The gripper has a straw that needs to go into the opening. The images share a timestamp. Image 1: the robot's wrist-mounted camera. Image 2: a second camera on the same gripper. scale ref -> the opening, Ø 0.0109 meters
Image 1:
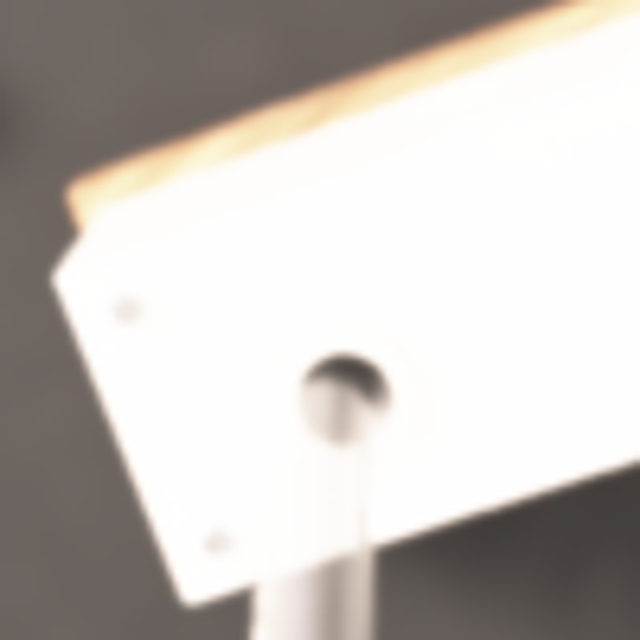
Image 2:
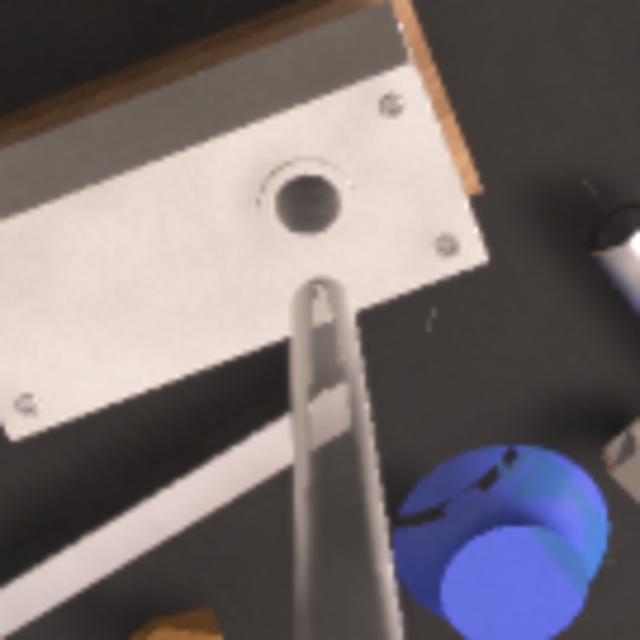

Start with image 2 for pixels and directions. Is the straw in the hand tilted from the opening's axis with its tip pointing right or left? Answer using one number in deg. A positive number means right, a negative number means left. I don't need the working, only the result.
+1

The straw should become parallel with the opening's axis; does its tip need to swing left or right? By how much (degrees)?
Left, 1°

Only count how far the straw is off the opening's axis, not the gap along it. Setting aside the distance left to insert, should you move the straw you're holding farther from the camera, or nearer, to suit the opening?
Nearer

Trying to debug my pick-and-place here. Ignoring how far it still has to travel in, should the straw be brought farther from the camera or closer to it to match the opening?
Closer

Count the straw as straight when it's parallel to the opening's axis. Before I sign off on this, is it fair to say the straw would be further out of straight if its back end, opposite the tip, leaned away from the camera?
No

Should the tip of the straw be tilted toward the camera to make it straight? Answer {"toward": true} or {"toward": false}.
{"toward": true}

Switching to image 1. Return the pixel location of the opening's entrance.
[344, 399]

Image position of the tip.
[324, 425]

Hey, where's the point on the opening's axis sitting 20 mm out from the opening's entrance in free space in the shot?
[331, 456]

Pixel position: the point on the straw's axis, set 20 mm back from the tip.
[318, 535]

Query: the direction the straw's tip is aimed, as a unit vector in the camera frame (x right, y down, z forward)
[0.04, -0.59, 0.81]

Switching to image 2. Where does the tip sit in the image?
[321, 308]

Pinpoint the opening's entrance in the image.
[307, 204]

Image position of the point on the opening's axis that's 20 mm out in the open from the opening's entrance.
[316, 258]

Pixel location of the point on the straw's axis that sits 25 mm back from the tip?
[325, 355]

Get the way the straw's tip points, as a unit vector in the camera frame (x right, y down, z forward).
[-0.04, -0.20, 0.98]

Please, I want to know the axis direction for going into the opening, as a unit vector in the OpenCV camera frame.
[-0.09, -0.40, 0.91]

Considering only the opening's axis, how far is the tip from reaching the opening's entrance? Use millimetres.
26.6 mm

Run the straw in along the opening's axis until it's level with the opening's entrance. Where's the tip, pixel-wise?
[309, 232]

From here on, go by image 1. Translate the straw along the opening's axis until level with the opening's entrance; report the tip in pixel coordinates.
[342, 352]

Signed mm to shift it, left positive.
-1.4 mm

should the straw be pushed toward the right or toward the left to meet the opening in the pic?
toward the right
